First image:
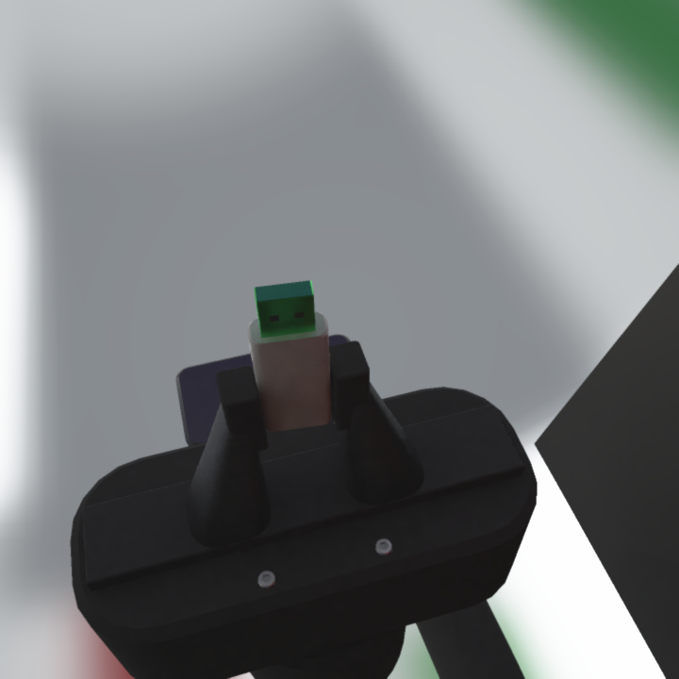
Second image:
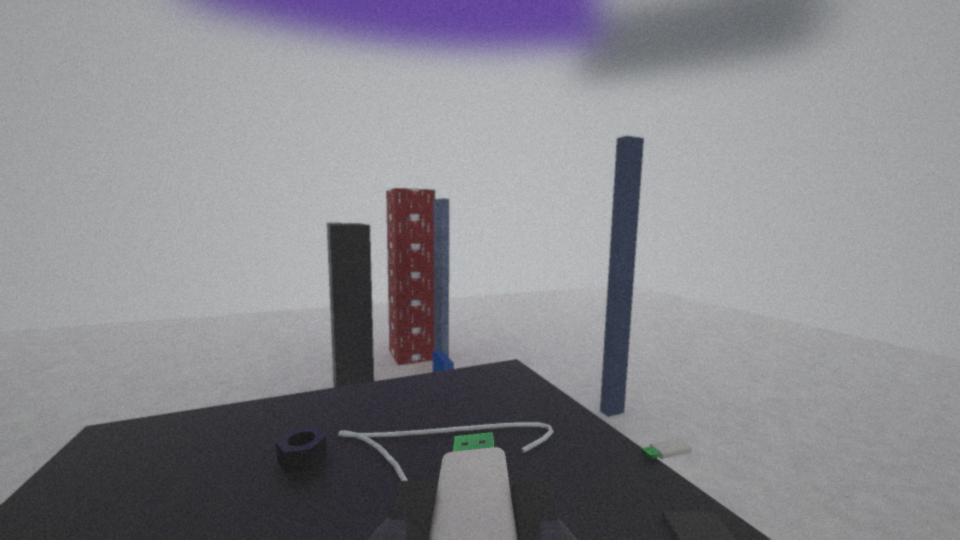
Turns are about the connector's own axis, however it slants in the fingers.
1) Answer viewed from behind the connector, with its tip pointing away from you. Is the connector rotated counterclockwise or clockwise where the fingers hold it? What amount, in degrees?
counterclockwise, 7 degrees
